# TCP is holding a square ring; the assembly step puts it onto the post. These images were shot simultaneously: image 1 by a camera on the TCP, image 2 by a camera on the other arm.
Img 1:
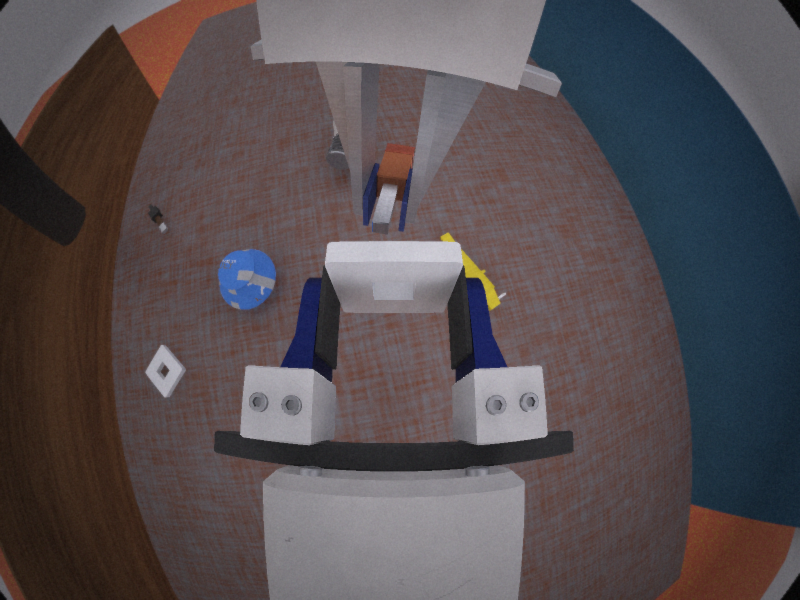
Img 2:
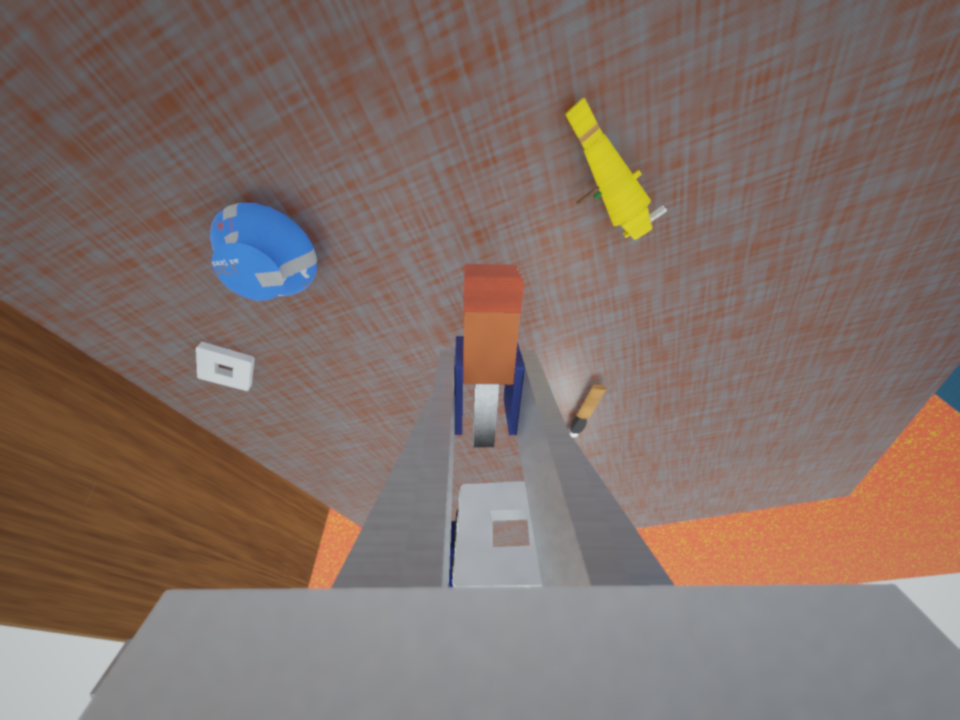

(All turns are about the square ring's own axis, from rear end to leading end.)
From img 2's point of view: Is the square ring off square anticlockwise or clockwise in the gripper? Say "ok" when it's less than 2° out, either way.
ok
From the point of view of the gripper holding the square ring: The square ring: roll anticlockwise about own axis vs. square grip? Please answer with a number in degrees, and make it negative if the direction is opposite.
0
